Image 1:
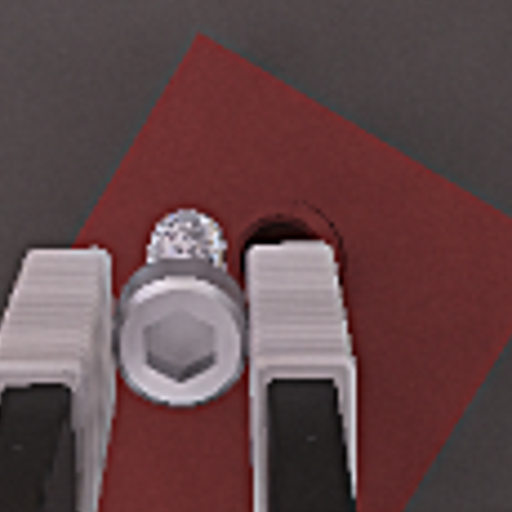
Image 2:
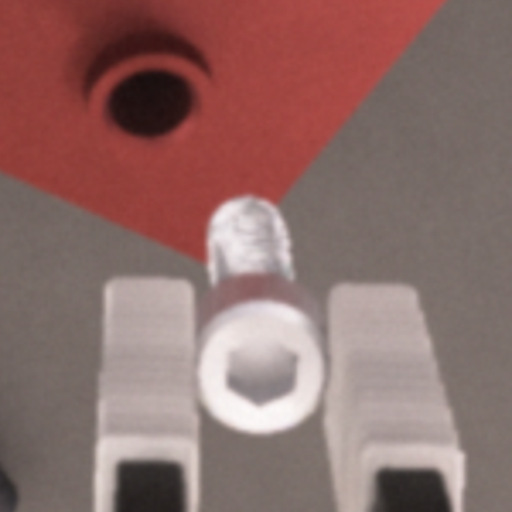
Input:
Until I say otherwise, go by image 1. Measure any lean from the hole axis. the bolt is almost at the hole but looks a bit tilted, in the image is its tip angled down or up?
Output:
its tip is angled up.
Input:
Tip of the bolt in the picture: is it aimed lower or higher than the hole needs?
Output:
higher
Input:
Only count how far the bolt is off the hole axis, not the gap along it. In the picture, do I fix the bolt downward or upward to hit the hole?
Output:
Fix it downward in the picture.
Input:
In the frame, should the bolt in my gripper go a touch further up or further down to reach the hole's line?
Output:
down
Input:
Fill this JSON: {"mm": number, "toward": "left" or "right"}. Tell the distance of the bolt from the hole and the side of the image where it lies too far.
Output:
{"mm": 7.7, "toward": "left"}
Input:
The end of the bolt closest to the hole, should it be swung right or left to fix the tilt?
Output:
It should be swung right.
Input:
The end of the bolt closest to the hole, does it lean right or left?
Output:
It leans left.
